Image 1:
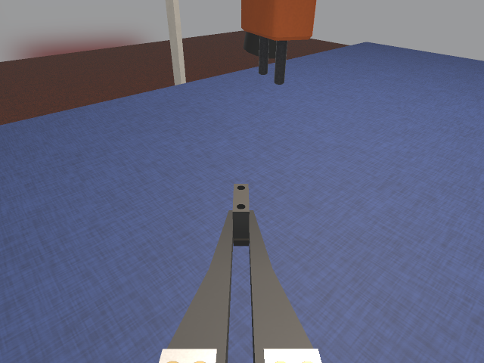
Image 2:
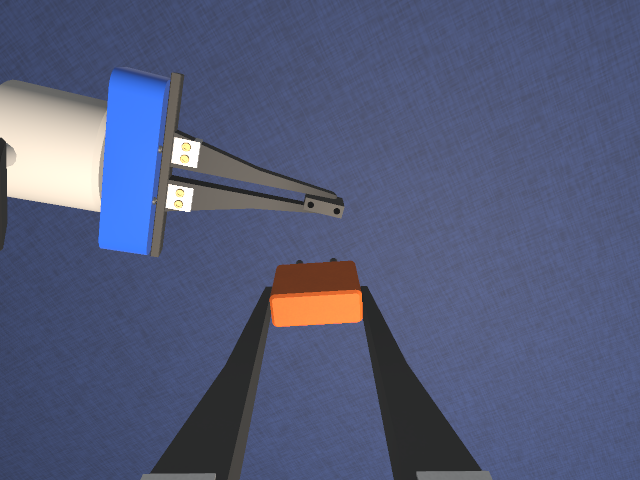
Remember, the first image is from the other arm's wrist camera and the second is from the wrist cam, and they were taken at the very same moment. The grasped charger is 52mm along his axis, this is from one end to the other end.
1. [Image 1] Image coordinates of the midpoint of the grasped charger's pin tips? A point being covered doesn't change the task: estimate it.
(270, 78)
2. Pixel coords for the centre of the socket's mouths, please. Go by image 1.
(241, 196)
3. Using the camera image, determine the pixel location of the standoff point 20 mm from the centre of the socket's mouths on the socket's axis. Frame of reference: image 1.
(241, 166)
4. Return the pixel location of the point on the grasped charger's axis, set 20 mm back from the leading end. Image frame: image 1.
(273, 29)
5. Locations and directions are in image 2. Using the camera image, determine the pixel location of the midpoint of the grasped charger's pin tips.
(316, 262)
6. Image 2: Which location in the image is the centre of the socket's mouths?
(323, 208)
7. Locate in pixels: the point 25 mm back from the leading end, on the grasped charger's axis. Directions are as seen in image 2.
(316, 282)
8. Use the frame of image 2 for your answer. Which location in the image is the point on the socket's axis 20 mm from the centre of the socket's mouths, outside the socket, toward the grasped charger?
(324, 216)
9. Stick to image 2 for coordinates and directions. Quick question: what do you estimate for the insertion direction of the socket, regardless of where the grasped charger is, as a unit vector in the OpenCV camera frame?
[-0.01, -0.35, 0.94]
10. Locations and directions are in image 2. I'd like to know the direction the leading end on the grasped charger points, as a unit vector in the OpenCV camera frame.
[-0.01, -0.36, 0.93]
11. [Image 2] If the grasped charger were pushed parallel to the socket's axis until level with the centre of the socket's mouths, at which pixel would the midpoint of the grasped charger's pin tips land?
(316, 225)
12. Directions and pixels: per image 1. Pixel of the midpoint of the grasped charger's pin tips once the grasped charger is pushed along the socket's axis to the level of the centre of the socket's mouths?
(264, 198)
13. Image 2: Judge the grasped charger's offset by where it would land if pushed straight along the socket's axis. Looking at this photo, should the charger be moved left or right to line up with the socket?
It should be moved right.
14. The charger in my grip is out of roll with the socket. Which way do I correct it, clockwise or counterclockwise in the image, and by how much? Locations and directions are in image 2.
Clockwise, by 18°.
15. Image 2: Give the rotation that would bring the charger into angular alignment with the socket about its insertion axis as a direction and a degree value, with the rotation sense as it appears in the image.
clockwise 18 deg
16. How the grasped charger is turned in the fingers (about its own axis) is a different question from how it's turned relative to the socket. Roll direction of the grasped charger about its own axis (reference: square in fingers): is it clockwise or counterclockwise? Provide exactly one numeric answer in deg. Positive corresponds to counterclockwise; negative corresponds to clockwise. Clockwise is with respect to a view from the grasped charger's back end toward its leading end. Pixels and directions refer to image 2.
+3
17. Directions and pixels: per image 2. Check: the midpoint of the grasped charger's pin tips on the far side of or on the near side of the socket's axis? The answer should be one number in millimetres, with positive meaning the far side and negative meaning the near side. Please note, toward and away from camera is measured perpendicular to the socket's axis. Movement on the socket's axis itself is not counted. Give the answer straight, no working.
+12.3
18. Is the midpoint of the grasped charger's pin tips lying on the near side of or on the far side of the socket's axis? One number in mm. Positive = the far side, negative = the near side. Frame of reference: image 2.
+12.3
